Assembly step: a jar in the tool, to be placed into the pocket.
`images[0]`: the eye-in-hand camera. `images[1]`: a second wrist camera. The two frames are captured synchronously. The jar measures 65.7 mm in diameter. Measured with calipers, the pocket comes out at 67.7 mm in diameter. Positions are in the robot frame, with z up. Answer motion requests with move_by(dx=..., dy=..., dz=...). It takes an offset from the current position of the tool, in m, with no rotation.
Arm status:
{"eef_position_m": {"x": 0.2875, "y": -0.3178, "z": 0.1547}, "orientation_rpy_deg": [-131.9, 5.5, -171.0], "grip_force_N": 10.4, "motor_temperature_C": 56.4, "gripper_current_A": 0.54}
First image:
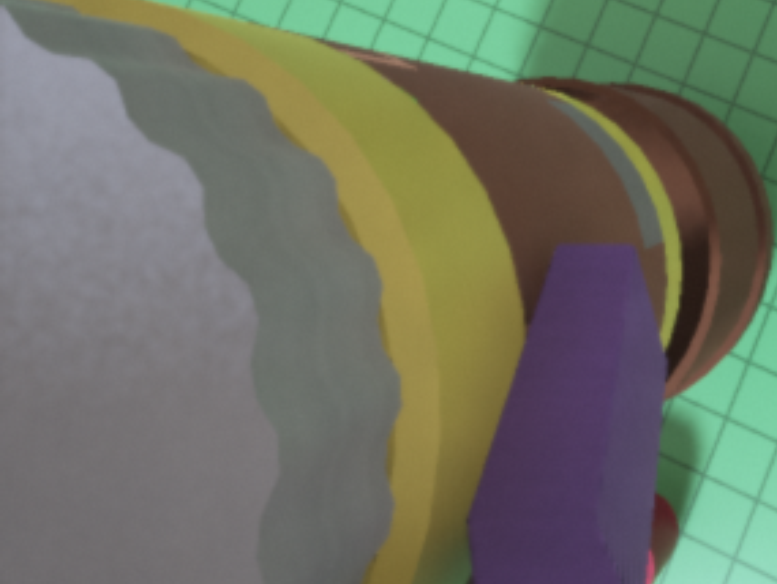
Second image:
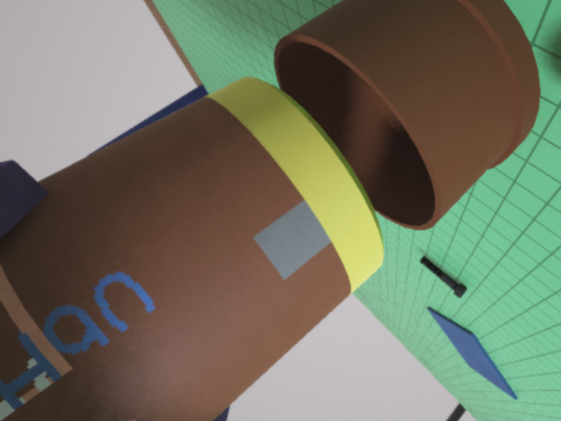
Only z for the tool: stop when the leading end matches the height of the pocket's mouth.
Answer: move_by(dx=0.0000, dy=0.0000, dz=-0.0165)

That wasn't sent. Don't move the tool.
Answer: move_by(dx=0.0000, dy=0.0000, dz=0.0000)
